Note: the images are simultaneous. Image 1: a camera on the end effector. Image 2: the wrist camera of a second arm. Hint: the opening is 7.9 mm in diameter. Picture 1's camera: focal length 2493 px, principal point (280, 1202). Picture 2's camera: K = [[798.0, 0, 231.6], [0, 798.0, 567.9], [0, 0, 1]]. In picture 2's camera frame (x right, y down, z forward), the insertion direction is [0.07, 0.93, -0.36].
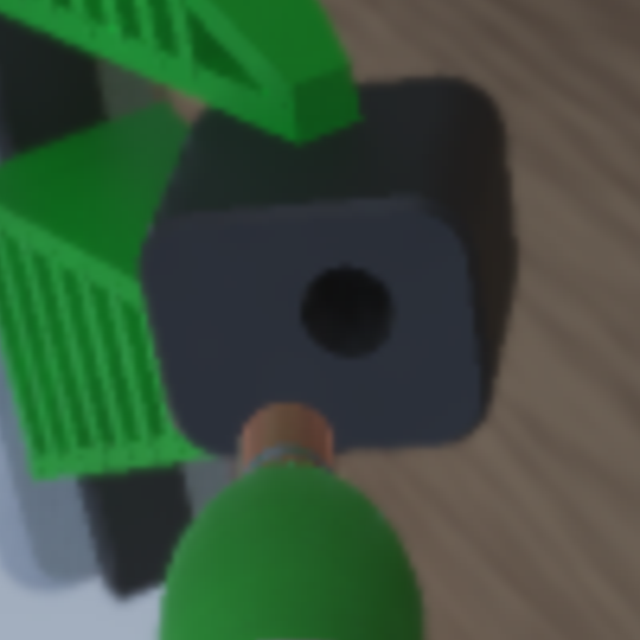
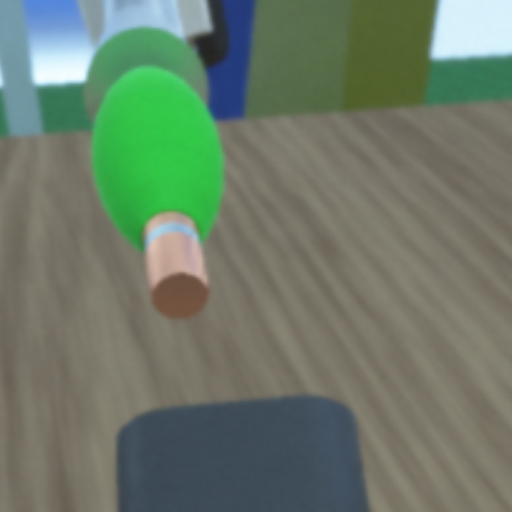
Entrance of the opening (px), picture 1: (348, 312)
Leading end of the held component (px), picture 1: (286, 445)
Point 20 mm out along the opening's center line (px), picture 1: (310, 445)
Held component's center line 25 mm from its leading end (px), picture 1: (291, 611)
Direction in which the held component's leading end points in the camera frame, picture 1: [-0.01, -0.67, 0.74]
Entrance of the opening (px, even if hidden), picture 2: (221, 487)
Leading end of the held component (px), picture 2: (180, 296)
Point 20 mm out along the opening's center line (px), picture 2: (209, 332)
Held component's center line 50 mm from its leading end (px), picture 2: (143, 78)
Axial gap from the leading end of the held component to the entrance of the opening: 25.1 mm
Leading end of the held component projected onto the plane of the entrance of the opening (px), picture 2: (191, 488)
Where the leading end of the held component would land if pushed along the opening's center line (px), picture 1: (337, 277)
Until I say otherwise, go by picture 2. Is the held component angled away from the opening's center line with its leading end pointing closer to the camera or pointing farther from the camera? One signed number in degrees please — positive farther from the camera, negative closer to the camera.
-11
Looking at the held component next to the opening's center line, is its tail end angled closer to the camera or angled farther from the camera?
Farther
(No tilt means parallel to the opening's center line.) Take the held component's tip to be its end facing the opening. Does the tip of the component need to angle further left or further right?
Further left
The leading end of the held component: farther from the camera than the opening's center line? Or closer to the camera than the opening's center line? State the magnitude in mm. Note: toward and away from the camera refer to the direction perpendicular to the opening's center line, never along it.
Closer, 0.3 mm
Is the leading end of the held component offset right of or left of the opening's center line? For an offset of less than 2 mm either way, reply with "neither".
Left
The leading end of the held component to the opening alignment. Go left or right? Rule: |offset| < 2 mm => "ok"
Right
